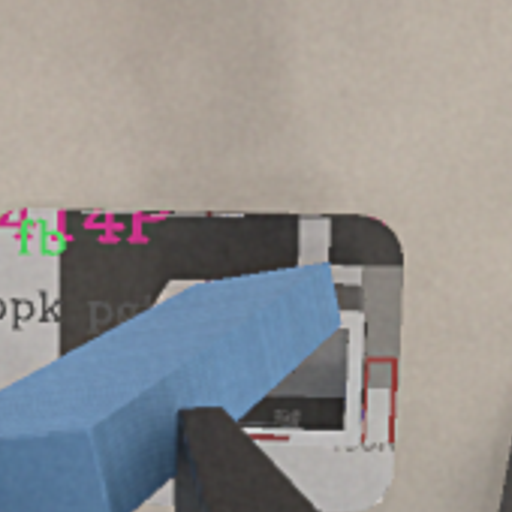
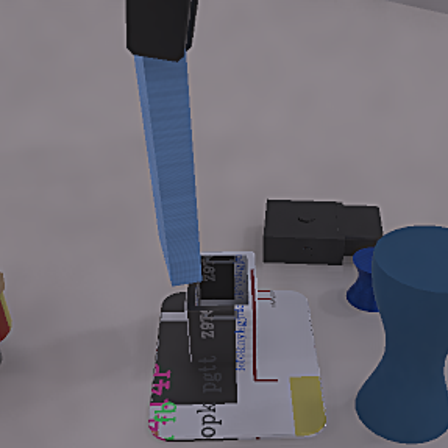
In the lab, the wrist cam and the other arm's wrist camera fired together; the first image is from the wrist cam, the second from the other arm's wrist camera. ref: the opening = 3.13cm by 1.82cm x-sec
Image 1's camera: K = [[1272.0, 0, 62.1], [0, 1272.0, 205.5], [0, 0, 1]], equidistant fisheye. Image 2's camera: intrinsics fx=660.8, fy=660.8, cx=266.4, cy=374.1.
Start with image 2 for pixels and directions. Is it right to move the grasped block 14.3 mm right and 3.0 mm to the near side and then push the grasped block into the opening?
Not yet. Swing the grasped block's back end 14.1° to the far side, pivoting on its tip. Roll it 13.2° clockwise, as seen from its back end. Then make that move, and slide it straight in.
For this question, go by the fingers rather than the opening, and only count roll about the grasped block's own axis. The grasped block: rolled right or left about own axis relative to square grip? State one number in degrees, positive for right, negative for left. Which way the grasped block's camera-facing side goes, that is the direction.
13.5
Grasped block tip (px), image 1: [267, 303]
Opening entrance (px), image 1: [255, 377]
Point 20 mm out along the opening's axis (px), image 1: [247, 411]
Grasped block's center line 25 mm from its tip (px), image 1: [216, 339]
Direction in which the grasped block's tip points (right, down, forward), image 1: [0.44, -0.14, 0.89]
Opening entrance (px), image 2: [222, 279]
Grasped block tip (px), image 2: [180, 259]
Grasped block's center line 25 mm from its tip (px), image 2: [174, 205]
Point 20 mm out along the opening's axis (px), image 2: [220, 229]
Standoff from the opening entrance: 6.9 mm
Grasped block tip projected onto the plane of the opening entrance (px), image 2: [181, 276]
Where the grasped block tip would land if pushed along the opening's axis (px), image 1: [270, 295]
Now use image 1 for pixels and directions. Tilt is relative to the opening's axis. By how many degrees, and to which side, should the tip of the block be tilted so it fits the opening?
14.1° to the left
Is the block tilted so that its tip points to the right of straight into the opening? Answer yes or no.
yes
